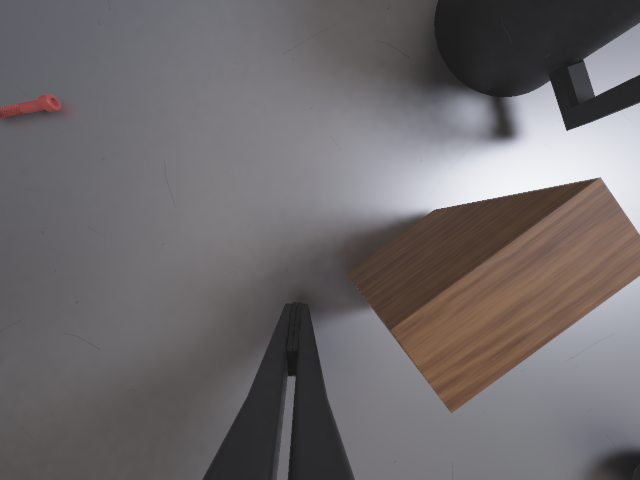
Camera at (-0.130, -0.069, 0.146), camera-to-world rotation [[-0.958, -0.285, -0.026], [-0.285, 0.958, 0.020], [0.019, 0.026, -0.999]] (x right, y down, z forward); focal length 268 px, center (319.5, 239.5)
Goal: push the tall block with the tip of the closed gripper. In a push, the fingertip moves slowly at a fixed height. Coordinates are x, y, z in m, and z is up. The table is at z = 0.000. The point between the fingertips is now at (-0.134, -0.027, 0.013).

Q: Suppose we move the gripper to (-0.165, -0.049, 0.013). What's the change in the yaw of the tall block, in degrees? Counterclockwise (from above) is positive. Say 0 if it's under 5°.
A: 0

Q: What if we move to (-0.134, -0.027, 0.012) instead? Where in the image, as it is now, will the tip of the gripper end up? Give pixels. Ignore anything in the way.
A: (297, 313)

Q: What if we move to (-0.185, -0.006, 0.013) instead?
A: (383, 382)
